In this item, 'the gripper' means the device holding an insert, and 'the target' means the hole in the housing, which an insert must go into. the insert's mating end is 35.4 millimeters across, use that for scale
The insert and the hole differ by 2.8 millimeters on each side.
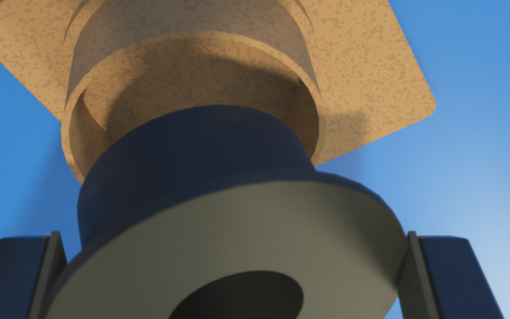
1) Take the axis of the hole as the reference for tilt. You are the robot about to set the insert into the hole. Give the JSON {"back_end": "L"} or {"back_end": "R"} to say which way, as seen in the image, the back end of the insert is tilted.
{"back_end": "R"}

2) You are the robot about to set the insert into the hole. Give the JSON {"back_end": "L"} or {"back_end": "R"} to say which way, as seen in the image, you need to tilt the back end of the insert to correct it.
{"back_end": "L"}
